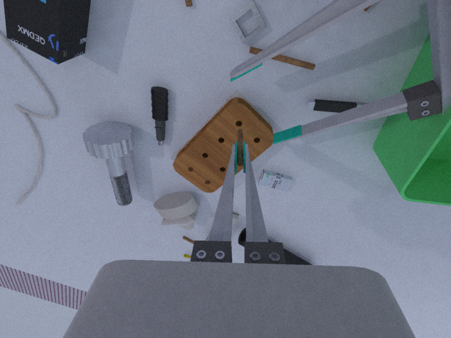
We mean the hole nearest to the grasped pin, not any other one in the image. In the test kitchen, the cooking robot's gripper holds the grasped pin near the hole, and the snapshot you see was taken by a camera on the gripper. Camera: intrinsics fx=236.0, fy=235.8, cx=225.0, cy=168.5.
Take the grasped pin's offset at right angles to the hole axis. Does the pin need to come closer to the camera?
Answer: Yes.
